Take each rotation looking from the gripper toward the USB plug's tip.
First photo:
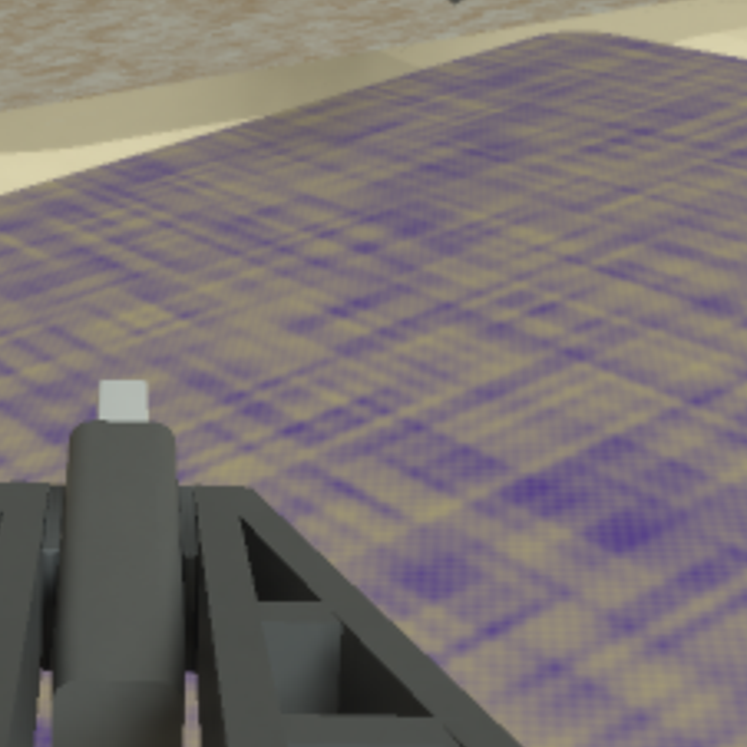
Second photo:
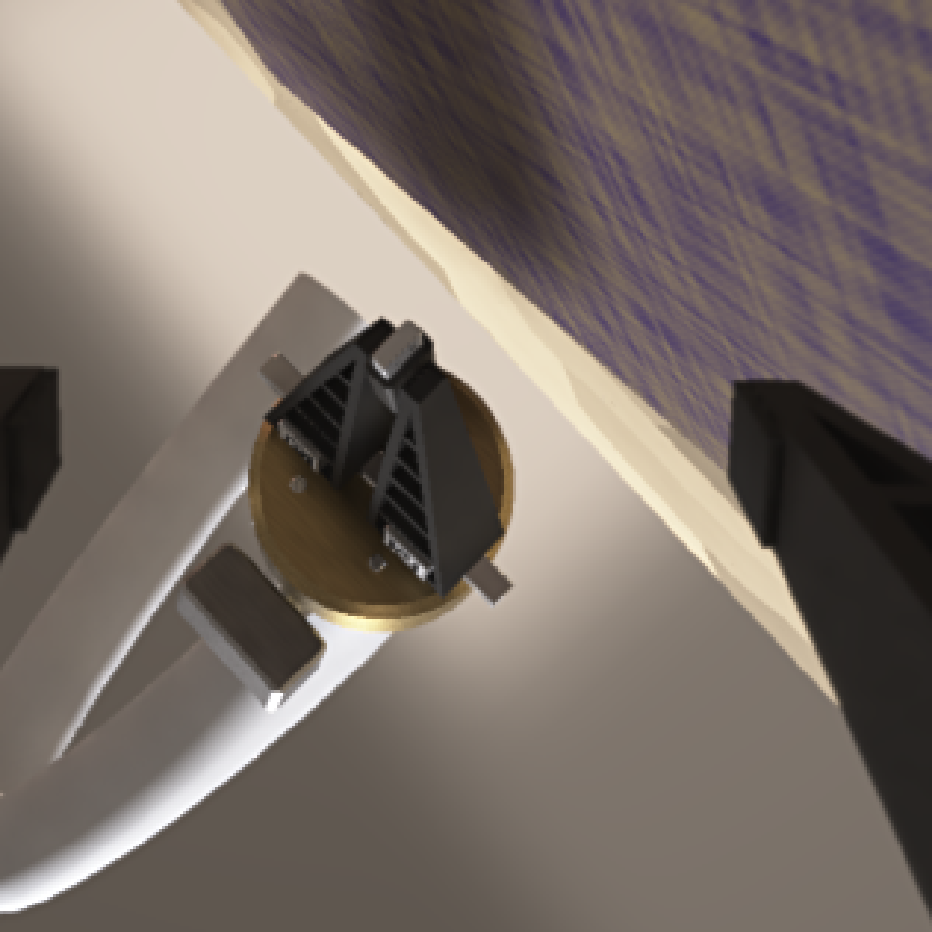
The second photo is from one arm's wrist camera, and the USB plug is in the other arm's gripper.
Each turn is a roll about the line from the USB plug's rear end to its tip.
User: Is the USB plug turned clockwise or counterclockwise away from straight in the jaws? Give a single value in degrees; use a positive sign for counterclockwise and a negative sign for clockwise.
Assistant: 0
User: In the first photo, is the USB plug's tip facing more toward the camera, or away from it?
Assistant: away
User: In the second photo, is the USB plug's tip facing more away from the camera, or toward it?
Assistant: toward
